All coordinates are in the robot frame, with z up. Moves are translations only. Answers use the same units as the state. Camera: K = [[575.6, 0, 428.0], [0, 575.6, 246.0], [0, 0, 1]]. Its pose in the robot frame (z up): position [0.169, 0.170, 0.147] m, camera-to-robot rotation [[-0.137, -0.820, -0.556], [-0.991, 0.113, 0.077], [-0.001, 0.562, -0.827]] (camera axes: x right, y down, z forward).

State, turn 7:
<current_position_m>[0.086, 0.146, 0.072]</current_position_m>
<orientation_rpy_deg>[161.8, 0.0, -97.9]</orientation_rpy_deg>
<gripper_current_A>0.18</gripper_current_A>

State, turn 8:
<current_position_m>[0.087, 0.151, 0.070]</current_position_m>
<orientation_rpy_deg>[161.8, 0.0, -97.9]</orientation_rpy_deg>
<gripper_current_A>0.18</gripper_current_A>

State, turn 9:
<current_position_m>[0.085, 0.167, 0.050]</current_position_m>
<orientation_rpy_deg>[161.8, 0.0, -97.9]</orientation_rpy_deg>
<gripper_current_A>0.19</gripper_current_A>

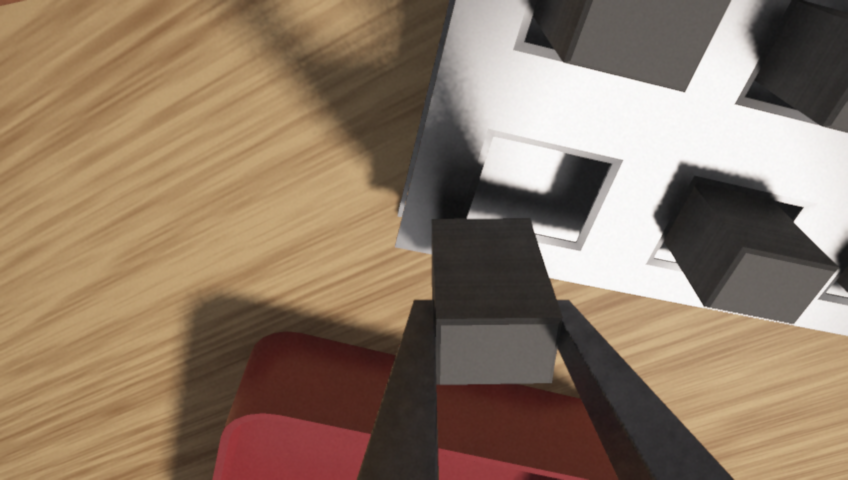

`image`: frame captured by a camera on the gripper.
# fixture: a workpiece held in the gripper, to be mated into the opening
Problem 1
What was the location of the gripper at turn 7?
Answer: [0.086, 0.146, 0.072]

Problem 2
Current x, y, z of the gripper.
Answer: [0.085, 0.167, 0.050]

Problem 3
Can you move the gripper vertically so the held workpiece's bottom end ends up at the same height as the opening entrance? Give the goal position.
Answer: [0.085, 0.167, 0.044]
